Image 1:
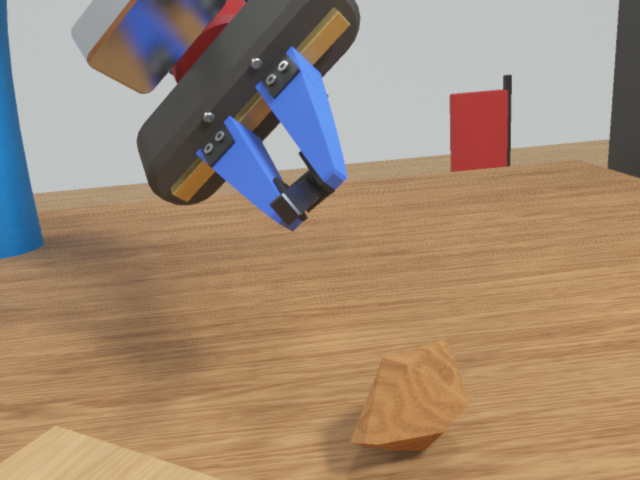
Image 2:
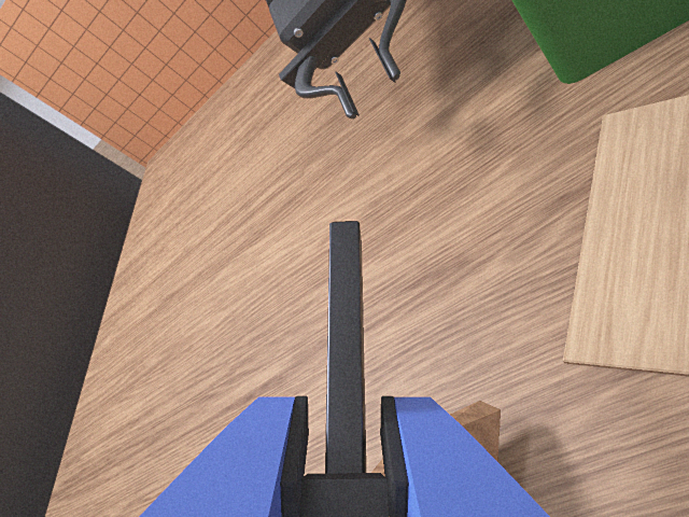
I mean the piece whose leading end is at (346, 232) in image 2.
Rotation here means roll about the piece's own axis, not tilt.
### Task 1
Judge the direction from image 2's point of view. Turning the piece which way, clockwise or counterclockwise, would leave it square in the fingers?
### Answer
Clockwise

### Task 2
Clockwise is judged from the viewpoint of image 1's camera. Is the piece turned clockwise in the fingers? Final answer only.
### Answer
Yes

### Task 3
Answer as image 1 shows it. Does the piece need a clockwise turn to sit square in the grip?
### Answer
No

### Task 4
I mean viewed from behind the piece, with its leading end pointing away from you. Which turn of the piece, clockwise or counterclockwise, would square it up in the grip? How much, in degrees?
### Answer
5 deg clockwise
